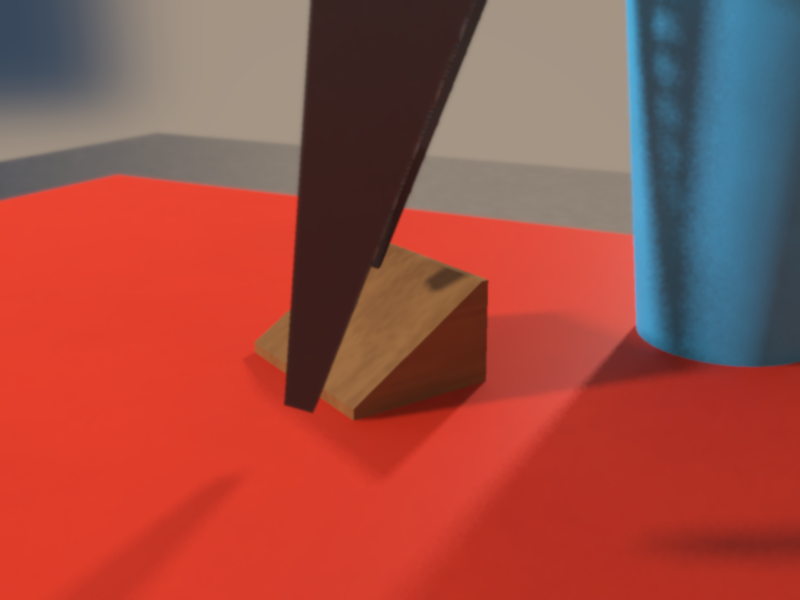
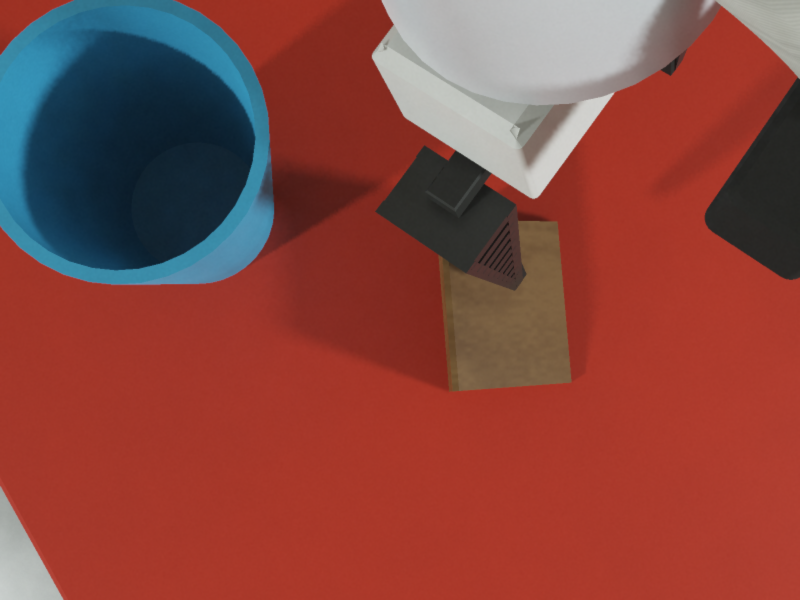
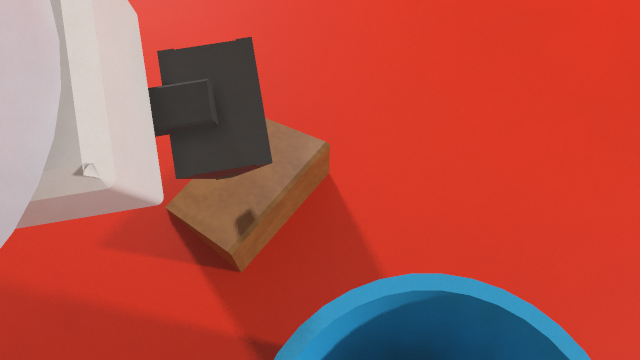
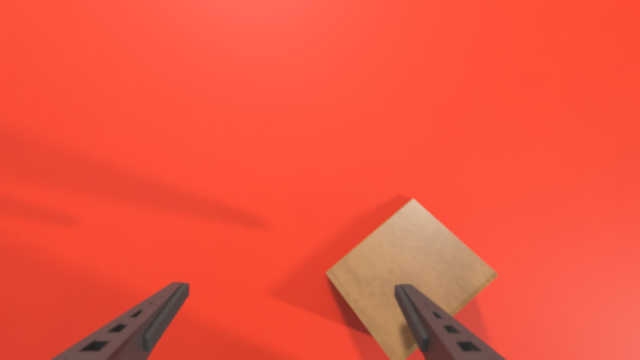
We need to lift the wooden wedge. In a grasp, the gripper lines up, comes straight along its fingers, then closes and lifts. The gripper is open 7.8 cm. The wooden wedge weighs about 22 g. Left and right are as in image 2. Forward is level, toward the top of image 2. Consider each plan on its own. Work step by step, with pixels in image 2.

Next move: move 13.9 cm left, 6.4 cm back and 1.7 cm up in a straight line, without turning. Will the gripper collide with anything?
Path of the gripper's tip: (592, 170) to (137, 372)
Height above the table: 3.1 cm to 4.8 cm
After 10.7 cm, a finger hits the cup at (256, 82).
Answer: Yes

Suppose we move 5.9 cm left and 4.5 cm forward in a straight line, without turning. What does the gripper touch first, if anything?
Path of the gripper's tip: (592, 170) to (406, 30)
Height above the table: 3.1 cm to 3.1 cm
After 3.9 cm, a finger hits the cup at (266, 125).
Answer: The cup
